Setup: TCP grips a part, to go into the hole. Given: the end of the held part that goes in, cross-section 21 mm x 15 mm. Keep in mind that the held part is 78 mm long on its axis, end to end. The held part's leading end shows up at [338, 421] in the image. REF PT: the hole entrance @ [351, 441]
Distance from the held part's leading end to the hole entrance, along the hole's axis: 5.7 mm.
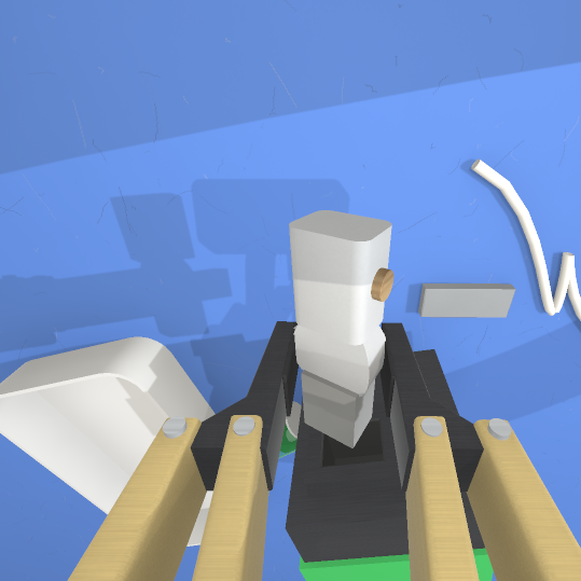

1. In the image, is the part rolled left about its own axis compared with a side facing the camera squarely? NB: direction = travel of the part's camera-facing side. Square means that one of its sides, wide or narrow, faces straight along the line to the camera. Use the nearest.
yes

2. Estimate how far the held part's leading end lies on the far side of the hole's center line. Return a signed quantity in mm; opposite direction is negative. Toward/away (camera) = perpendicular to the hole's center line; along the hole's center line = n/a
+5.8

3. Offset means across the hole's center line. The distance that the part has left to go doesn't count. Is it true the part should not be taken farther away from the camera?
Yes

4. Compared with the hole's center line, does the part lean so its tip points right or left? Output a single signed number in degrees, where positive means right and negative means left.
-11

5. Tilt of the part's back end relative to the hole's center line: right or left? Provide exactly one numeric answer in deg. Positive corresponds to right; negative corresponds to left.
+11

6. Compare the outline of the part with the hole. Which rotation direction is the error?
Clockwise

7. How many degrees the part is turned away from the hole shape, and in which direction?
30° clockwise

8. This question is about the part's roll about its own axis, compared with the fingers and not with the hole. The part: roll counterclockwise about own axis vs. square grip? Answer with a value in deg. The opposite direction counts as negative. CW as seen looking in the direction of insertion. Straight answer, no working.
-30
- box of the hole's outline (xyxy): [321, 419, 383, 465]
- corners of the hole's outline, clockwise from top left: [324, 425], [378, 419], [383, 459], [321, 465]
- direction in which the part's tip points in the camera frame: [-0.02, 0.86, 0.51]
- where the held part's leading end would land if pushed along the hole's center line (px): [341, 430]
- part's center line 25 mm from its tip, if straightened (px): [325, 375]
